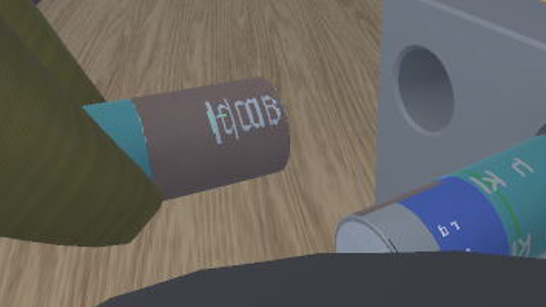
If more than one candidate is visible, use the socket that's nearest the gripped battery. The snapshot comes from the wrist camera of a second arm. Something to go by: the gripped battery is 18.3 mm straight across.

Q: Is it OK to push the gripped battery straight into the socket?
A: Not yet. Tilt the gripped battery's back end 2° toward the bottom of the picture, pivoting on its tip. Move the gripped battery 2 mm toward the bottom of the picture and 1 mm to the far side. Then slide it straight in.
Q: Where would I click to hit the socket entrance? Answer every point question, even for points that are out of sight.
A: (421, 91)
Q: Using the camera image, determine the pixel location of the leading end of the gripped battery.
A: (268, 124)
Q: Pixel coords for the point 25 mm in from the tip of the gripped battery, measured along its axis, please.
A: (141, 150)
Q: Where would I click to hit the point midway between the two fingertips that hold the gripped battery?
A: (122, 176)
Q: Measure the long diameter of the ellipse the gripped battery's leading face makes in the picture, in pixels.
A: 97 px
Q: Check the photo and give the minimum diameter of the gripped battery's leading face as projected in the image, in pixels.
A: 38 px
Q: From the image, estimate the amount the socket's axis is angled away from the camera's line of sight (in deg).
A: 53°
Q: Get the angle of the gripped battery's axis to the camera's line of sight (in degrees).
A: 67°
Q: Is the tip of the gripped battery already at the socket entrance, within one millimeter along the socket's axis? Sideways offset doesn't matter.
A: No
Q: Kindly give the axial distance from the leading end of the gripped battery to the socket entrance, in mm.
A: 38 mm
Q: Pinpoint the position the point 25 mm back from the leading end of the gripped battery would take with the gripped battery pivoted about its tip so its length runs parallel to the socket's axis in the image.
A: (142, 156)
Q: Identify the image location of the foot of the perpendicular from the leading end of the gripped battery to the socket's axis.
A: (268, 134)
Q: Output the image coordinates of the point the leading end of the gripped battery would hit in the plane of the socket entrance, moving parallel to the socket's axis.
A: (422, 82)
